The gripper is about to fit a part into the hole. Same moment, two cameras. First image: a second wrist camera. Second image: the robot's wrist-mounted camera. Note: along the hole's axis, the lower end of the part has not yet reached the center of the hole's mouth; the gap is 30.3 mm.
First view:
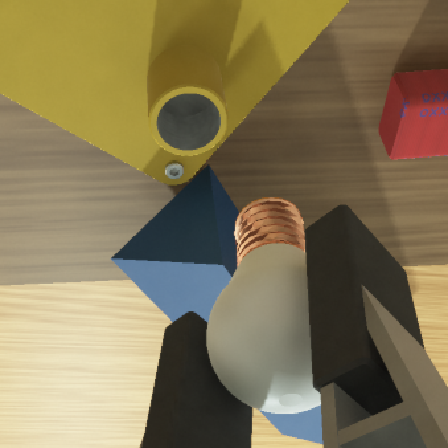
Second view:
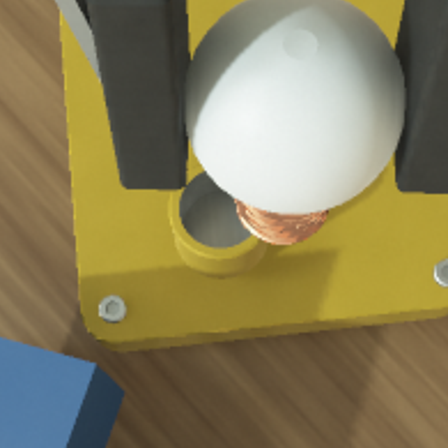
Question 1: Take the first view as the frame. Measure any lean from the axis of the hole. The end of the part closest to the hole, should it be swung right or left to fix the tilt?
It should be swung left.
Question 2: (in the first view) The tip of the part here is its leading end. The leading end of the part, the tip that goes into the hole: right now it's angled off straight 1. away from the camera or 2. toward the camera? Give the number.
1
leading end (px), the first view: [268, 223]
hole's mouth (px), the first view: [188, 123]
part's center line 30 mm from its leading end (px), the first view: [285, 360]
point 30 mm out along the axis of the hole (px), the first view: [201, 227]
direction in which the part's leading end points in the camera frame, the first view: [-0.01, -0.79, 0.62]
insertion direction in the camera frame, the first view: [-0.08, -0.83, 0.55]
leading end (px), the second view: [282, 202]
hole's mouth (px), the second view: [220, 207]
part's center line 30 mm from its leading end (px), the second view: [296, 82]
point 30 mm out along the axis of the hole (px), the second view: [216, 140]
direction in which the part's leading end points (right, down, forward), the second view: [0.00, 0.35, 0.94]
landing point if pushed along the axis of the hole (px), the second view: [274, 259]
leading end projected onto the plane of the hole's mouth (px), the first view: [246, 118]
